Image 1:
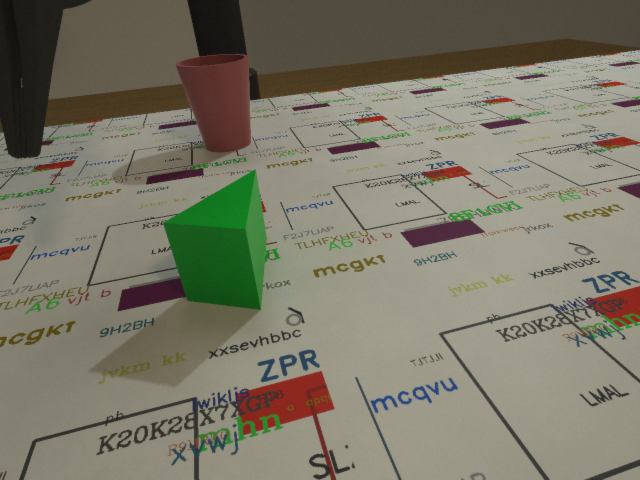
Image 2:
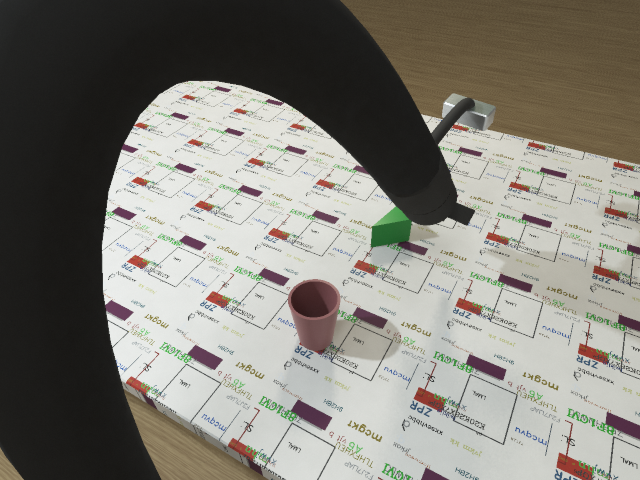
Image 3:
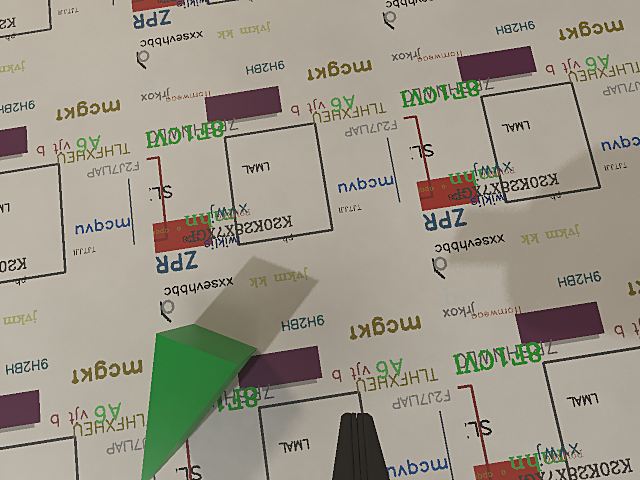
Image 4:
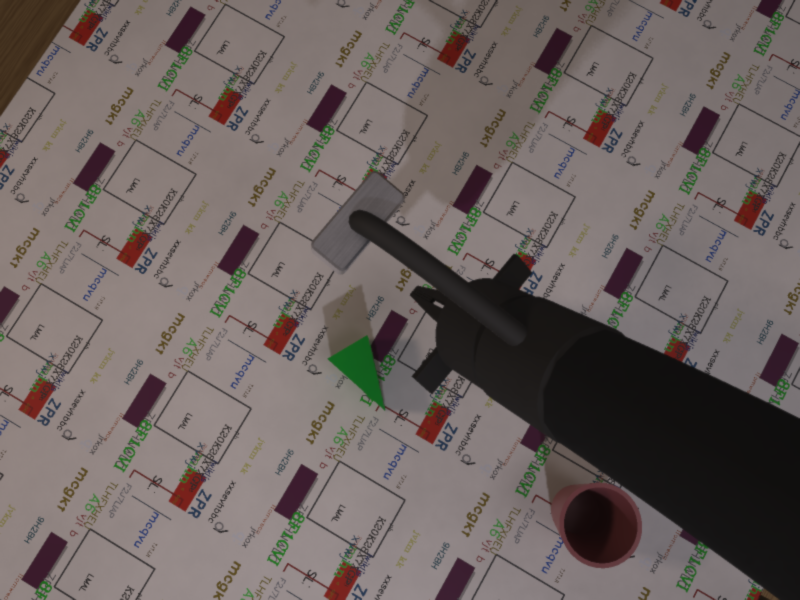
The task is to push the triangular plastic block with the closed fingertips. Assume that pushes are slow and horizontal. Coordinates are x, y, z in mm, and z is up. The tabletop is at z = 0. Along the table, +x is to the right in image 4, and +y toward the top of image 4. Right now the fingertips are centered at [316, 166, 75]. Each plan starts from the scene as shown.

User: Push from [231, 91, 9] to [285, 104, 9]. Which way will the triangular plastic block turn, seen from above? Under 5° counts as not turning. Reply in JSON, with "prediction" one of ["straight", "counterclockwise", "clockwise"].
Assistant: {"prediction": "counterclockwise"}

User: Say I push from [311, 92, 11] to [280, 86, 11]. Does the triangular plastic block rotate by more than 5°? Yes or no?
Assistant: Yes

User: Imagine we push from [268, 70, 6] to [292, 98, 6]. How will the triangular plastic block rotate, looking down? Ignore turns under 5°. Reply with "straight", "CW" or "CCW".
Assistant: CCW

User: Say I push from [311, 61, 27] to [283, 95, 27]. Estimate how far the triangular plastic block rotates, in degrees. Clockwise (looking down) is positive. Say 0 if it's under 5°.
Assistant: 15

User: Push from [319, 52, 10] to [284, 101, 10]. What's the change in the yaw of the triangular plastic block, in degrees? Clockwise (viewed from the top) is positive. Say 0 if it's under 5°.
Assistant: 11

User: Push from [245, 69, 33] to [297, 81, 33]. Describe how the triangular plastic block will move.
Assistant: It slides, and turns counterclockwise by about 20° (seen from above).

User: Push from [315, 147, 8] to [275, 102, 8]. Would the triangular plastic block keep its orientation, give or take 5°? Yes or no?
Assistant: No

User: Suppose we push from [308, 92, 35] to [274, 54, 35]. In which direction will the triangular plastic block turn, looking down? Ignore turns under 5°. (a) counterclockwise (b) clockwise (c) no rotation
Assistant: b
